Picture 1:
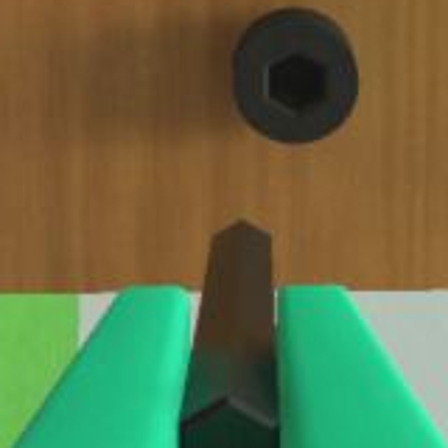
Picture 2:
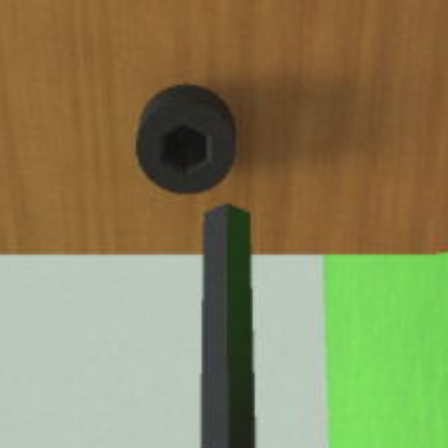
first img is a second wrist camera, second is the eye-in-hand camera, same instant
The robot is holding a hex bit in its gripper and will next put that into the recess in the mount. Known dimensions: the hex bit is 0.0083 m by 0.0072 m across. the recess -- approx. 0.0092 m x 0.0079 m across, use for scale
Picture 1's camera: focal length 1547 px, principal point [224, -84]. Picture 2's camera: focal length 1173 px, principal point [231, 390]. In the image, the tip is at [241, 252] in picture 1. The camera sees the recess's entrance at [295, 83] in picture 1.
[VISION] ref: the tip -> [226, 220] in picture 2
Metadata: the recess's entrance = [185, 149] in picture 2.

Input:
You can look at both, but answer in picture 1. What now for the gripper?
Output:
Swing the hex bit's back end 14 deg away from the camera, pivoting on its tip. Shift the hex bit 8.2 mm right and 7.4 mm toward the camera. Then slide it straight in.

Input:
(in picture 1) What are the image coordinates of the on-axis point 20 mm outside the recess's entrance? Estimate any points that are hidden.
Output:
[300, 128]

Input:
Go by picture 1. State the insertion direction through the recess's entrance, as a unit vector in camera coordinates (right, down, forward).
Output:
[0.01, -0.20, 0.98]

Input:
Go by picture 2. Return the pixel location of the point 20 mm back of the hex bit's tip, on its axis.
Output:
[227, 313]

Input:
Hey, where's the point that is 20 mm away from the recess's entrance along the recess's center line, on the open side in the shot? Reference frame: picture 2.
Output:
[182, 197]

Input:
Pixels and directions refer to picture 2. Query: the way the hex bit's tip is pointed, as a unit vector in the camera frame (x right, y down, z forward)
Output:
[-0.01, -0.76, 0.65]

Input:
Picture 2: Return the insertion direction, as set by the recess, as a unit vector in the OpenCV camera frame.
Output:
[0.00, -0.59, 0.81]

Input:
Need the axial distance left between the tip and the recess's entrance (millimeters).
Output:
43.1

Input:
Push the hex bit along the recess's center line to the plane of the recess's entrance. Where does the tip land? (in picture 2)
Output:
[227, 110]

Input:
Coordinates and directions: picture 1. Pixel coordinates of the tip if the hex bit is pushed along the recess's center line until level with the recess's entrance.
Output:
[242, 133]

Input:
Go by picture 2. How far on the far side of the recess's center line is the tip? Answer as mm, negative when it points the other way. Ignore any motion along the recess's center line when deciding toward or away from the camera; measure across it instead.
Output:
-8.1

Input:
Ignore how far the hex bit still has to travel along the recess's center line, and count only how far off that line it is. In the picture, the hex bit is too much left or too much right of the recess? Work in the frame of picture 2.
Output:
Too much right

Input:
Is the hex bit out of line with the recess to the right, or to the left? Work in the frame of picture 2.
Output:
right
